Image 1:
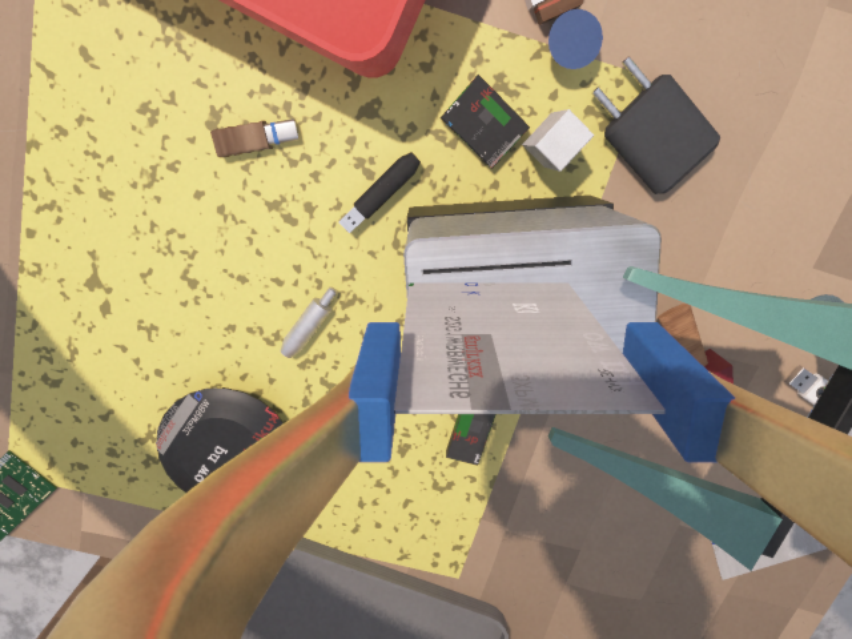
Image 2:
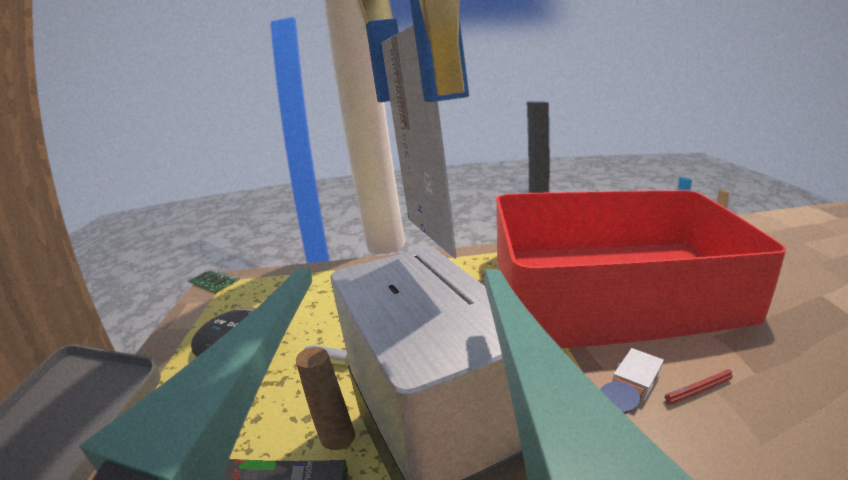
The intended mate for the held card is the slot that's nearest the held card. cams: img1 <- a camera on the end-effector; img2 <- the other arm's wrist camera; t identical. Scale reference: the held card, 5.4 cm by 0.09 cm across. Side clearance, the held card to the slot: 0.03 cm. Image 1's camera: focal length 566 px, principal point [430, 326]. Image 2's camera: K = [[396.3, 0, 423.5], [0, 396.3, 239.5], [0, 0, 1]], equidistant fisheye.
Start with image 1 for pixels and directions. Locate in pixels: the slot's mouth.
[496, 267]
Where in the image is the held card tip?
[488, 283]
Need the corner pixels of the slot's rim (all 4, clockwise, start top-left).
[424, 270], [569, 261], [569, 265], [425, 274]
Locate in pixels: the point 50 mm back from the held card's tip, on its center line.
[507, 341]
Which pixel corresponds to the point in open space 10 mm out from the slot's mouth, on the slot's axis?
[500, 274]
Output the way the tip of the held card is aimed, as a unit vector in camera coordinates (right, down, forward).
[0.00, -0.37, 0.93]
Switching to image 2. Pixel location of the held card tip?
[429, 236]
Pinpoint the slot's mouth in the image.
[439, 276]
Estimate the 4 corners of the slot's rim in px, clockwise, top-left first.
[414, 255], [417, 255], [472, 302], [468, 303]
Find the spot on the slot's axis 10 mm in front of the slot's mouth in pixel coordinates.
[438, 255]
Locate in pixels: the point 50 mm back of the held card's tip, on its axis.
[412, 120]
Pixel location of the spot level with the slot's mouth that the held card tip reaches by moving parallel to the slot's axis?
[432, 272]
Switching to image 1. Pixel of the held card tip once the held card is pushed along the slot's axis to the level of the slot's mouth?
[483, 272]
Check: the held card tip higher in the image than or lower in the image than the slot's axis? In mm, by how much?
Lower, 1.6 mm
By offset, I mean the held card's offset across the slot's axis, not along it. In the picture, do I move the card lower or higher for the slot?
Move it higher in the picture.
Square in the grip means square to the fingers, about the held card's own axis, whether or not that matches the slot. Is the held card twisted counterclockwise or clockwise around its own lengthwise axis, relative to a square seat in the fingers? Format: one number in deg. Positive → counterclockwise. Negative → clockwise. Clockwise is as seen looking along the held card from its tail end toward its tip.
0
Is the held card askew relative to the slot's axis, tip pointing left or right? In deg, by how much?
0 degrees
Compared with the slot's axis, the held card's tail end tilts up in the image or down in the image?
Down
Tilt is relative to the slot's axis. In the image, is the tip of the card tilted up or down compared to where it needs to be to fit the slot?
up
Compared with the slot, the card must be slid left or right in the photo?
Right
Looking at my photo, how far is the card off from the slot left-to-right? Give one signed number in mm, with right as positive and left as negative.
-4.8 mm
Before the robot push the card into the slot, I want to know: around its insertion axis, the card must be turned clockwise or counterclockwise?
Counterclockwise
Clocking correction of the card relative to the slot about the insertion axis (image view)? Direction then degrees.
CCW 4 deg
